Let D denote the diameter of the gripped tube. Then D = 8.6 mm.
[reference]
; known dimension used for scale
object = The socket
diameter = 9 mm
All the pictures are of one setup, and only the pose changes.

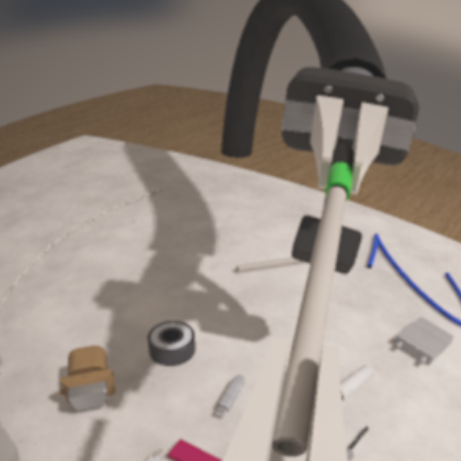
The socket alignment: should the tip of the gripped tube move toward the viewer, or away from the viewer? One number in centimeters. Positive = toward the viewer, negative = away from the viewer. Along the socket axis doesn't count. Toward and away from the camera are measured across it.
-0.40
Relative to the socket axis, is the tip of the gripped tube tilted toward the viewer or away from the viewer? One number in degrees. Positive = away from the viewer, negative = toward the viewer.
1
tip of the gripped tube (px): (336, 195)

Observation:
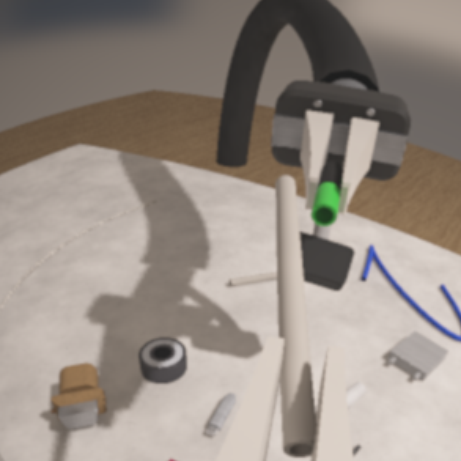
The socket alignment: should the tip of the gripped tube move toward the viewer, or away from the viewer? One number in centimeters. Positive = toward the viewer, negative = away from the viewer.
-1.15
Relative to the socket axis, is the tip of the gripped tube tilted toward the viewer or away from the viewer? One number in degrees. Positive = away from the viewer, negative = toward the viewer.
0
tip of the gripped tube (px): (285, 183)

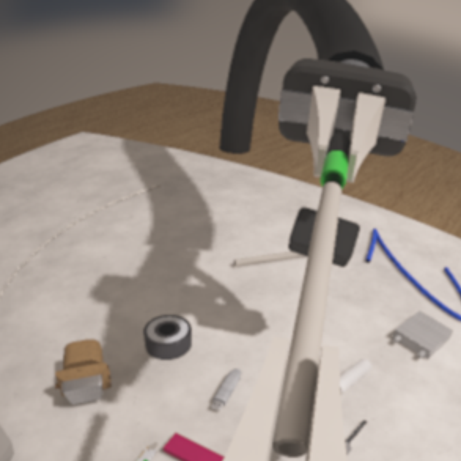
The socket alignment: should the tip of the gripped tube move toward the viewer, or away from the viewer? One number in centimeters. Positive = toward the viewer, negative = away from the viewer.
0.00
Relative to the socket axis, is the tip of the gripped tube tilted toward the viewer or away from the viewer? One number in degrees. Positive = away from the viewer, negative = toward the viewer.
0
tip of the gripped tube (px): (331, 191)

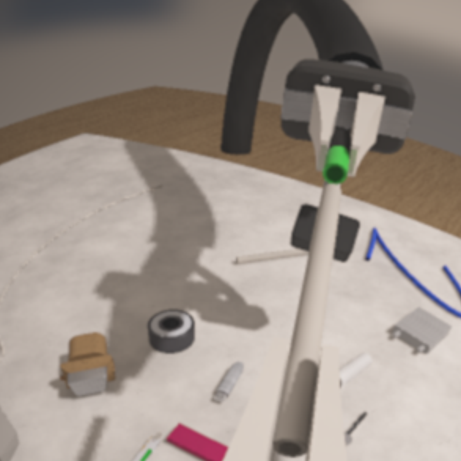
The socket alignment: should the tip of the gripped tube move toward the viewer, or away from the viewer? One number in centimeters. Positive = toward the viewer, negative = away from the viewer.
0.00
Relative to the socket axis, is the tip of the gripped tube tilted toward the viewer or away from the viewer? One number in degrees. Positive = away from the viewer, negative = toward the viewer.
0
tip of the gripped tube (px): (331, 192)

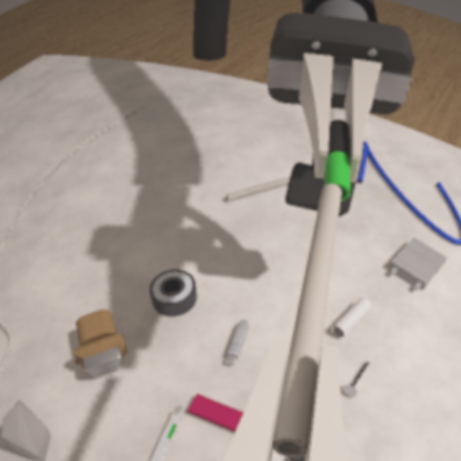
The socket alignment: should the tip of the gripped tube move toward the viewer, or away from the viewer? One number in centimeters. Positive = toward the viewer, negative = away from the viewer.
-0.72
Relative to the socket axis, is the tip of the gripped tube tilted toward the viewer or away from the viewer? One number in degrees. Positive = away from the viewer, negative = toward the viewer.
18
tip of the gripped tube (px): (331, 192)

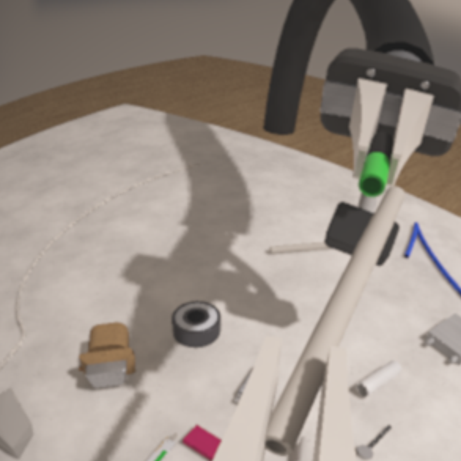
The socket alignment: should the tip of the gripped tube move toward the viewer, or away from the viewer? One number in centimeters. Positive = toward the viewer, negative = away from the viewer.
0.14
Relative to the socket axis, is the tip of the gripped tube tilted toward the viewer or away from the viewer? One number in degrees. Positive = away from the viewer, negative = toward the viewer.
1
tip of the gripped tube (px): (395, 195)
